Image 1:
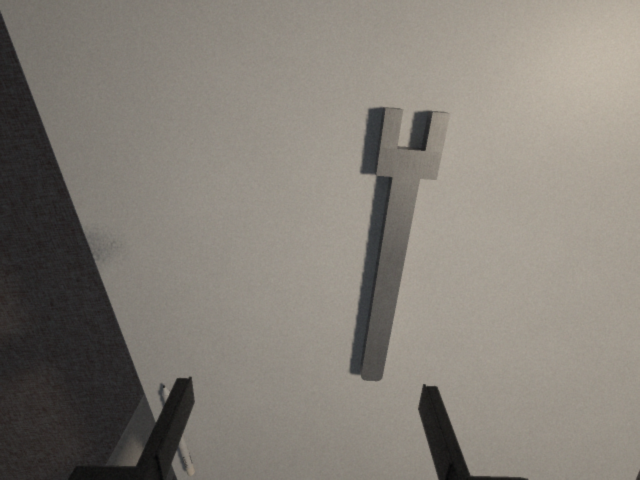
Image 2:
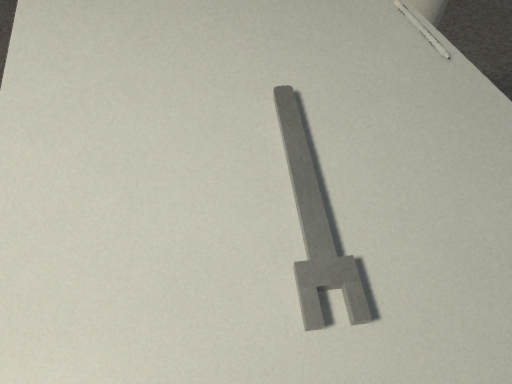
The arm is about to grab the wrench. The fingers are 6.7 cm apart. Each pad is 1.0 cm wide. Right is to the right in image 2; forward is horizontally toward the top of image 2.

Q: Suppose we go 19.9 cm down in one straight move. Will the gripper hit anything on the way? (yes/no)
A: yes
